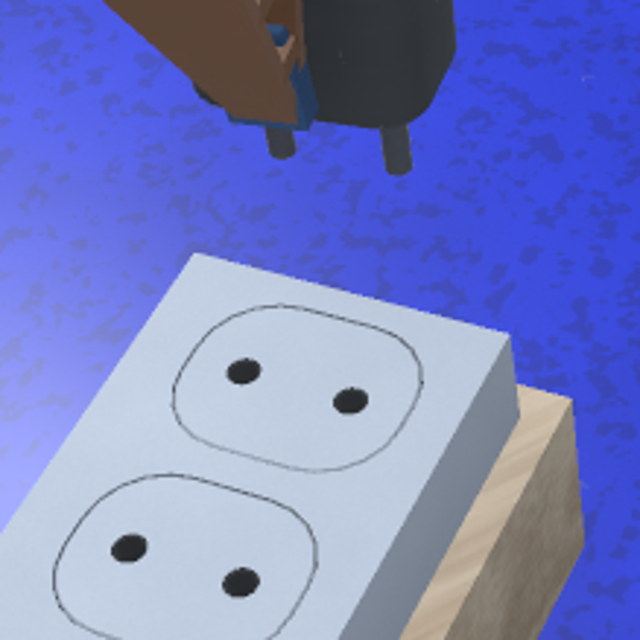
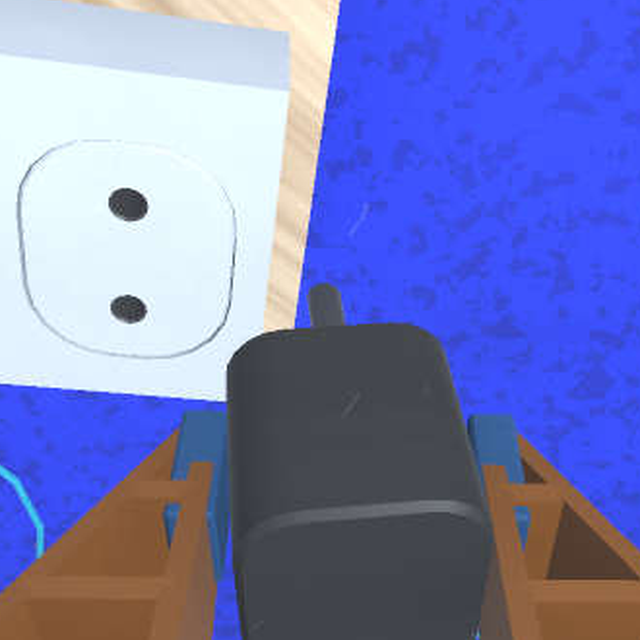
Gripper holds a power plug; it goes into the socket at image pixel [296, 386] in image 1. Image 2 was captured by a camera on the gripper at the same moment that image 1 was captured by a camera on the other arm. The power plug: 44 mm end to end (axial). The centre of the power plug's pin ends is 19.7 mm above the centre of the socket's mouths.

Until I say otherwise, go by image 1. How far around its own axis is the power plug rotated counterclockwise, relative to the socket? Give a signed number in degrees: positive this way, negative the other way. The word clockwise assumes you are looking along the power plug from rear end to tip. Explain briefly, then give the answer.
Across its tip, its midline runs from x=270, y=151 to x=412, y=171
Matched to the socket, that would run from x=274, y=144 to x=408, y=177
So it's rolled about 8° counterclockwise
Answer: 8

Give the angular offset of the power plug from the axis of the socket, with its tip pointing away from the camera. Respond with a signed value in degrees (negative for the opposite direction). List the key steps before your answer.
If it were straight, the power plug would be seen about 50° from end-on
It's seen about 54° from end-on
Its rear end leans 54 - 50 = 4° farther from the camera, so its tip points closer to the camera
Answer: -4

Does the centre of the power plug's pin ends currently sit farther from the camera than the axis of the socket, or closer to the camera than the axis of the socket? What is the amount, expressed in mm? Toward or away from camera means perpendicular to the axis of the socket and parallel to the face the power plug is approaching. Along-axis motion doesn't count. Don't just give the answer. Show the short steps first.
Image 1: tip at x=340, y=161, socket at x=296, y=386
Image 2: tip at x=324, y=348, socket at x=128, y=259
Let g be the gap along the axis, d the offset away from image 1's camera, and s the offset to the right in image 1
s ≈ 15.0 mm
In image 1 it looks 31.0 mm out along the axis: 0.7 g + 0.71 d - 0.03 s = 31.0
In image 2 it looks 5.7 mm out along the axis: 0.59 g - 0.58 d + 0.56 s = 5.7
Solving: g = 19.8 mm, d = 24.8 mm
Answer: 24.8 mm farther

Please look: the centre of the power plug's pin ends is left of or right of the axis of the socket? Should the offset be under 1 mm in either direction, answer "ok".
right

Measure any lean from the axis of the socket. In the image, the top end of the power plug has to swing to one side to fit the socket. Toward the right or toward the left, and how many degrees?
Toward the left, 3°
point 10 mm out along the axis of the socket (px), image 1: x=284, y=340
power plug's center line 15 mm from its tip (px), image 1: x=327, y=74
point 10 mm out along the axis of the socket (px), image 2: x=119, y=300
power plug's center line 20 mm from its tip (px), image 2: x=339, y=454
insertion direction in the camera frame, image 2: [-0.06, -0.69, 0.73]
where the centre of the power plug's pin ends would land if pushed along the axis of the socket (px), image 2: x=321, y=265
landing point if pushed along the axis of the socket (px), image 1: x=361, y=257
